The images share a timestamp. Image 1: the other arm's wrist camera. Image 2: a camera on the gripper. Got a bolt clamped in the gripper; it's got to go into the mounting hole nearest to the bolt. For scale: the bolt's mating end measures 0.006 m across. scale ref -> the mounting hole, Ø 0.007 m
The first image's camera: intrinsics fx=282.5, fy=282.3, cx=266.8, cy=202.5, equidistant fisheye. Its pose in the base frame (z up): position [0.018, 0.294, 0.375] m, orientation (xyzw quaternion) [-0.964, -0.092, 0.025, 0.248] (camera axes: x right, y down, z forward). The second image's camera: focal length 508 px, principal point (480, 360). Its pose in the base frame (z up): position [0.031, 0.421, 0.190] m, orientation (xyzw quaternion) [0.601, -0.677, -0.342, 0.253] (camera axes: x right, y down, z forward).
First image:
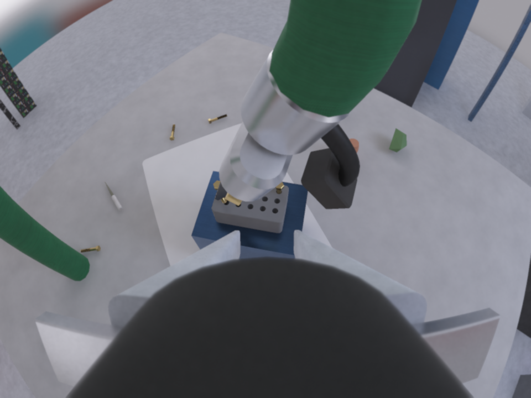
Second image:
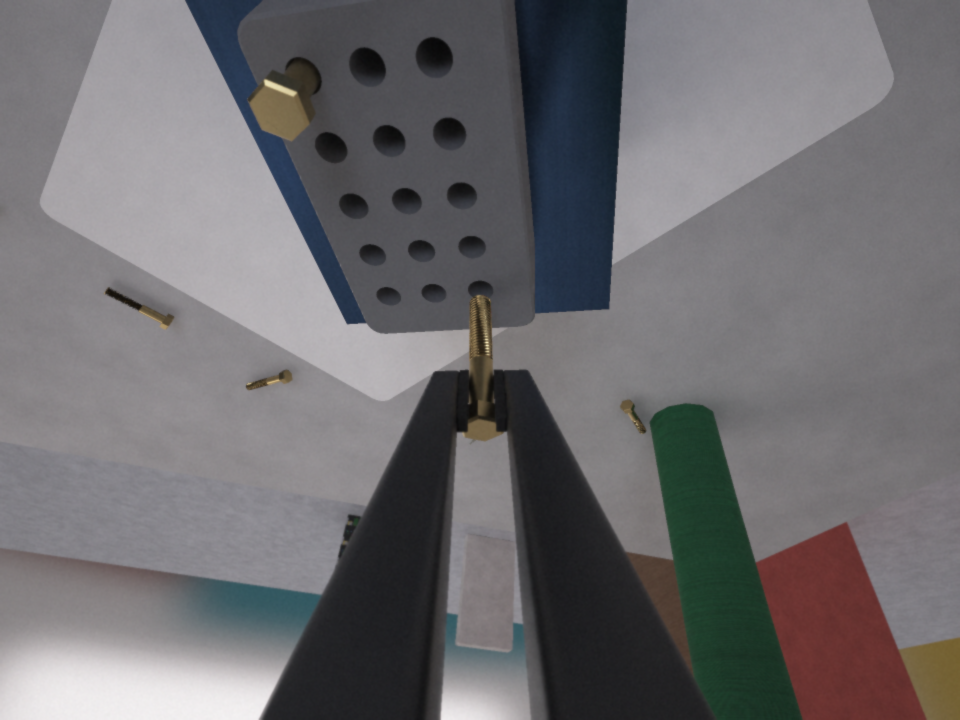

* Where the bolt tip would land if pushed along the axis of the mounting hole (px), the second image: (480, 296)
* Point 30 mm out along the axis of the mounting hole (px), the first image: (222, 189)
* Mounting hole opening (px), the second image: (480, 290)
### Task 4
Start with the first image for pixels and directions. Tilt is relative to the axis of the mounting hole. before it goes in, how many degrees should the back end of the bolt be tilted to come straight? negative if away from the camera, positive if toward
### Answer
-3.7°
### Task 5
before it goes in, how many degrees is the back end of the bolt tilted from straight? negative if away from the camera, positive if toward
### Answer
+3.7°
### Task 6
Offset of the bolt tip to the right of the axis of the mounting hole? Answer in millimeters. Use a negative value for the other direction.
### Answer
-1.9
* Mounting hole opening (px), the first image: (226, 202)
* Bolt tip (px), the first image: (224, 201)
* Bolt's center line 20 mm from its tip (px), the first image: (221, 193)
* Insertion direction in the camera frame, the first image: [0.00, 0.48, 0.88]
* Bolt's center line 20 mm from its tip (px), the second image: (480, 358)
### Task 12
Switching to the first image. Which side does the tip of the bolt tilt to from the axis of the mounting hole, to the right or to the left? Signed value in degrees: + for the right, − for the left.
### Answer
2.6
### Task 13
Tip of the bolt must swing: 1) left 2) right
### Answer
1
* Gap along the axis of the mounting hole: 2.2 mm
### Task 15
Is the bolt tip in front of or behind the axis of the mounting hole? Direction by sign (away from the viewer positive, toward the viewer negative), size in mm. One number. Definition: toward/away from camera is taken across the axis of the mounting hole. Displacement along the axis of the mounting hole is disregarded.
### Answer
1.4
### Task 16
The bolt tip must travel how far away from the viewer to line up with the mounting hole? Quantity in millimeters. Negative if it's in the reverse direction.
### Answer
-1.4
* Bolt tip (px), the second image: (480, 302)
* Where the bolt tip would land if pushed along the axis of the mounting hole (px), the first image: (224, 201)
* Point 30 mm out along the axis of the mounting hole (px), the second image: (471, 377)
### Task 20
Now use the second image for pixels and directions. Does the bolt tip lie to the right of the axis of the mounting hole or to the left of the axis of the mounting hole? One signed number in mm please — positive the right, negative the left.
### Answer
0.2
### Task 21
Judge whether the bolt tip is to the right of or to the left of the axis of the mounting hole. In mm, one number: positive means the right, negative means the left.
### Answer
0.2
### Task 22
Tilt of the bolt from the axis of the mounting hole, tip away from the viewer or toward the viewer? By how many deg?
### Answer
Away, 0.4 degrees
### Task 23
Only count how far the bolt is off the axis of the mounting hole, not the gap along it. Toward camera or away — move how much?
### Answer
2.4 mm toward the camera.
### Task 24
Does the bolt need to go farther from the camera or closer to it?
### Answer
Closer to the camera, by 2.4 mm.
